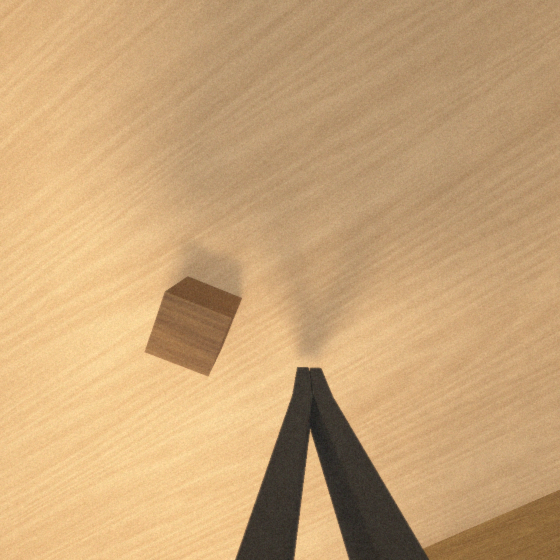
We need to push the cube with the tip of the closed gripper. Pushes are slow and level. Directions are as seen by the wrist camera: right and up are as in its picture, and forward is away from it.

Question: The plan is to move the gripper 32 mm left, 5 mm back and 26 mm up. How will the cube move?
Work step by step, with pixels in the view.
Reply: The push goes from (308, 384) to (222, 320).
In the view, it goes mostly left.
The center of mass is at (197, 322). Projected to the push's height, it's at (192, 328).
The push's line passes above the center of mass.
Pushing left, above the center of mass, turns it counterclockwise.
Answer: It slides, and turns counterclockwise by about 25° (seen from above).

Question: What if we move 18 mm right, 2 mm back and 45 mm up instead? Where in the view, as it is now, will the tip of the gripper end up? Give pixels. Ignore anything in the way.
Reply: (355, 266)

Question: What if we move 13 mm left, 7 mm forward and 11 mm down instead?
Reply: (274, 404)
